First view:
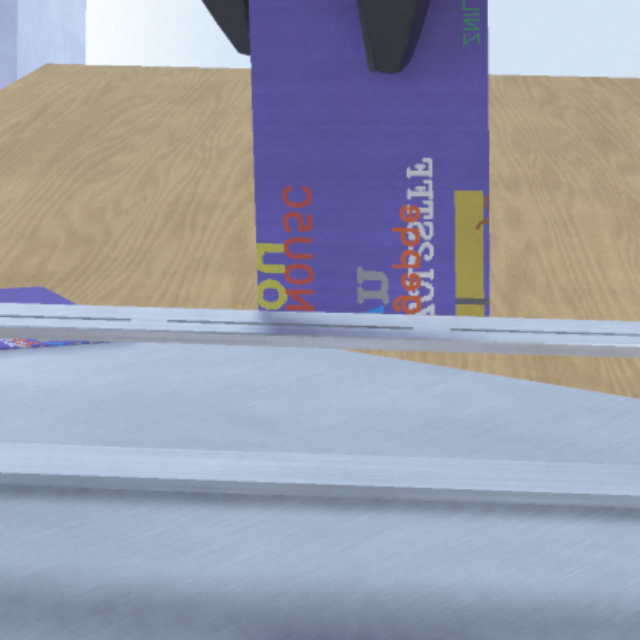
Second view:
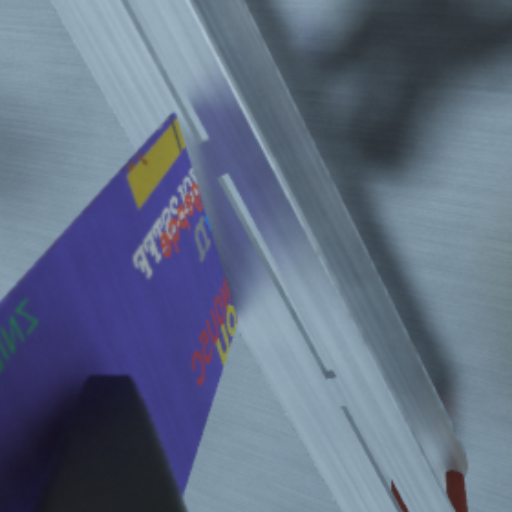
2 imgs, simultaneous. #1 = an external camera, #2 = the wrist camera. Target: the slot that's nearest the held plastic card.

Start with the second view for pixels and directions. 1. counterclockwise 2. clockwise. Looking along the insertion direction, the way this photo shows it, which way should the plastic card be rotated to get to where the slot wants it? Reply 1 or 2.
1
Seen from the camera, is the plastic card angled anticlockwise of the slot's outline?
No
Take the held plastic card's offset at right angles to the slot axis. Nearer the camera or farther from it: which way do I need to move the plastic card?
Farther from it.
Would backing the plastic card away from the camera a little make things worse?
No
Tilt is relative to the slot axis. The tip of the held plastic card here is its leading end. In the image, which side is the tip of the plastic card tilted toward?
Left
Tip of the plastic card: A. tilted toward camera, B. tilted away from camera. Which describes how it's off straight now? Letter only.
A
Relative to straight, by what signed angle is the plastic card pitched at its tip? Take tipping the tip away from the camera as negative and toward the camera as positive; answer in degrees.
+2°
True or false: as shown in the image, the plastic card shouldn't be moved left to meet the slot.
True
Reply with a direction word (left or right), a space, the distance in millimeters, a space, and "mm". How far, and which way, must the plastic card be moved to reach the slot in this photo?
right 19 mm
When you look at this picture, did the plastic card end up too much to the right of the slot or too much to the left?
left
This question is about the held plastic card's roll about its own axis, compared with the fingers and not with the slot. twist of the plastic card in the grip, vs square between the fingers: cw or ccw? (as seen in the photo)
ccw
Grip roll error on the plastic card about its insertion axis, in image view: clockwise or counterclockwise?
counterclockwise
